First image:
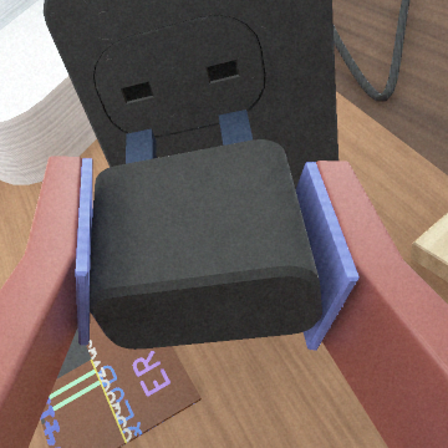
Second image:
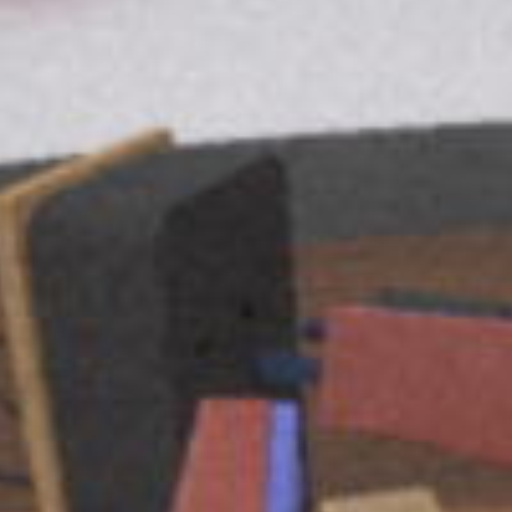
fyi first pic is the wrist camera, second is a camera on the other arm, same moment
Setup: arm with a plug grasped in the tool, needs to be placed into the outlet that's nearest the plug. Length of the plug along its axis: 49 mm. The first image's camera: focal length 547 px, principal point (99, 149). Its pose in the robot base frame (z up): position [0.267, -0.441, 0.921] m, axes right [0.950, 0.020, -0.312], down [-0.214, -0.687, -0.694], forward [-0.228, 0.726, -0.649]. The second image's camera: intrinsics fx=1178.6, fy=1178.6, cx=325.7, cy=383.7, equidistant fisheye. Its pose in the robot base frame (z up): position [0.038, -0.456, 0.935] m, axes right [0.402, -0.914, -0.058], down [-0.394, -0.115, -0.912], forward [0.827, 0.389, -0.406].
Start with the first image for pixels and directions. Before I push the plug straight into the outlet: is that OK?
Not yet. Swing the plug's tail end 2.0° to the right, pivoting on its leading end. Move the plug 2.0 mm toward the viewer. Then push it straight in.
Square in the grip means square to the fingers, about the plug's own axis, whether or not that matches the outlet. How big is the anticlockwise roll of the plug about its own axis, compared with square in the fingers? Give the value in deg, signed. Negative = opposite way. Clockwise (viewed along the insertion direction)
+18.5
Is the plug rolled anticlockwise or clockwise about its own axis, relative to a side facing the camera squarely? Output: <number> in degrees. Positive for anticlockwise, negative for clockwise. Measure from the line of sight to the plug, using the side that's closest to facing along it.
+8.1
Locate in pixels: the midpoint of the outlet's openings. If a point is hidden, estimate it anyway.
(179, 82)
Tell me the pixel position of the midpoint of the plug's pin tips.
(186, 126)
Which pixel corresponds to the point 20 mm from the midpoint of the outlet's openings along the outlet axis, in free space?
(187, 135)
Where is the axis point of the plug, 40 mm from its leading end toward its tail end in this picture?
(199, 273)
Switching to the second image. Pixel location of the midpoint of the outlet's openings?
(227, 330)
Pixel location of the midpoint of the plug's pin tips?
(285, 344)
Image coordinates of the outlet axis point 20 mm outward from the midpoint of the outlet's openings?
(306, 338)
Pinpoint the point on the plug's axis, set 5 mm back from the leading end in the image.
(305, 347)
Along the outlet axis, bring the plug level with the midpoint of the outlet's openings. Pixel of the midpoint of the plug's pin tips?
(228, 338)
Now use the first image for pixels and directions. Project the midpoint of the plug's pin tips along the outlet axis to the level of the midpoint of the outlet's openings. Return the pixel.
(180, 88)
